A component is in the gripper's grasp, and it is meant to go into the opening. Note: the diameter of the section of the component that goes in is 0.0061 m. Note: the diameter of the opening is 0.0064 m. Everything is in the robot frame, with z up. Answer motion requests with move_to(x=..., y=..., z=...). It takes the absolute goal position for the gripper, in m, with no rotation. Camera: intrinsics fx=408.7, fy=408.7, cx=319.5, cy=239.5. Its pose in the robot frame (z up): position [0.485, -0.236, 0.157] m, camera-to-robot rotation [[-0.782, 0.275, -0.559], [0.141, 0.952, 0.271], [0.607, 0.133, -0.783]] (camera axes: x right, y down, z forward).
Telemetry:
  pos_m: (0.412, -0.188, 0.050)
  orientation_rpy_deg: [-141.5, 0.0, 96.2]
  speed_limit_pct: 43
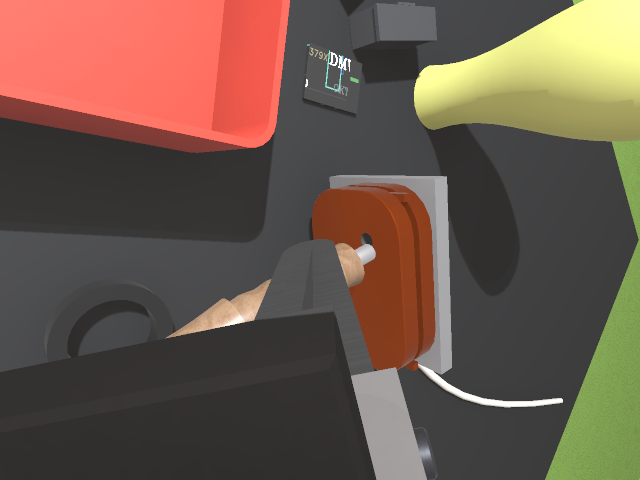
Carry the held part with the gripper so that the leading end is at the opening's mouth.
move_to(x=0.402, y=-0.188, z=0.039)
